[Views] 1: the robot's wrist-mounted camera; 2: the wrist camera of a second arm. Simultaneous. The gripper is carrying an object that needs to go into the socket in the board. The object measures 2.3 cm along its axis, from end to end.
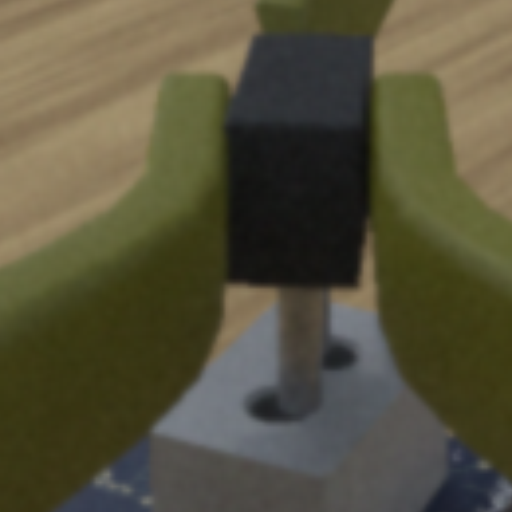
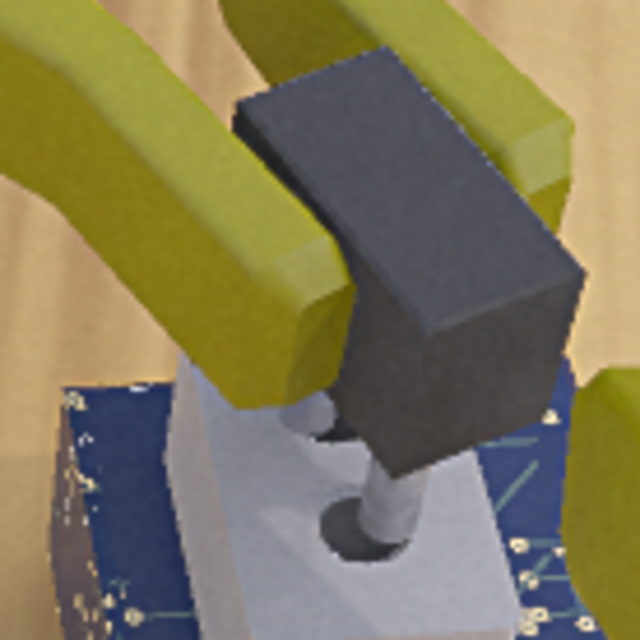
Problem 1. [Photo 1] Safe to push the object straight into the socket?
Not yet. Turn the object 21° clockwise, as seen from its tail end. Then guide it straight in.

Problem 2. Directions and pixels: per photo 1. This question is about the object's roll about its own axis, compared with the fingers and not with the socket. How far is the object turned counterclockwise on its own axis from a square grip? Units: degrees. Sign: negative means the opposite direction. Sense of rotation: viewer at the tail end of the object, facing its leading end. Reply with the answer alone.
-5

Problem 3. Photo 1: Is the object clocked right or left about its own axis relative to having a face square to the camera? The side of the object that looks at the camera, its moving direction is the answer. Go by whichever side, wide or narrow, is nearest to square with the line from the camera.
left
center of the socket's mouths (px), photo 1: (304, 377)
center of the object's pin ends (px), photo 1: (305, 374)
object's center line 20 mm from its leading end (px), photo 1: (303, 121)
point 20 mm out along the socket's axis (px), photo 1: (301, 124)
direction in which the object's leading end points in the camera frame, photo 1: [0.01, 0.95, 0.30]
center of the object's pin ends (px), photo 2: (346, 465)
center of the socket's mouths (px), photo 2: (345, 465)
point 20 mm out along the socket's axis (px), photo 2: (397, 226)
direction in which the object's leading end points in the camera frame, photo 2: [0.05, 0.68, 0.73]
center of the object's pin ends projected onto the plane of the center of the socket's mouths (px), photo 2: (345, 467)
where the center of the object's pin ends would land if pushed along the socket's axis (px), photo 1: (305, 376)
